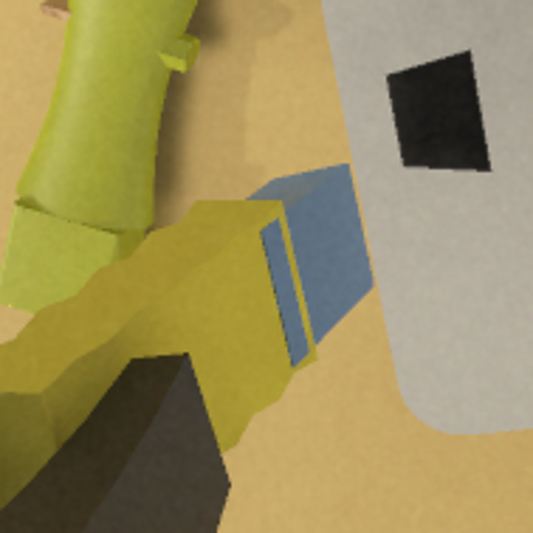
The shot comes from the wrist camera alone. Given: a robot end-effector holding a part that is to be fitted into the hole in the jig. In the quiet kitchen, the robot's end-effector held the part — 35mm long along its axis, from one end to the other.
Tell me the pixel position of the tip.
[324, 222]
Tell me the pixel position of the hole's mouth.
[437, 116]
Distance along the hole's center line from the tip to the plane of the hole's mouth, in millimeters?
24.7 mm
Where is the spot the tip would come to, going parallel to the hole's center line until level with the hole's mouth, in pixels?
[392, 126]
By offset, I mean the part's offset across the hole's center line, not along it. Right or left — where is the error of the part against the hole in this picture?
Left
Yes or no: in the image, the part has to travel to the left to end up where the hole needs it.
No
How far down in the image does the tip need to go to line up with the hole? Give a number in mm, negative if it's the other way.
-1.2
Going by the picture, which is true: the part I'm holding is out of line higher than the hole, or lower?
lower
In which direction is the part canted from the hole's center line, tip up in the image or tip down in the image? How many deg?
3° up
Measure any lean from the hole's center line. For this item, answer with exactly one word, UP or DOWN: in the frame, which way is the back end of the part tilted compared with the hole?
DOWN
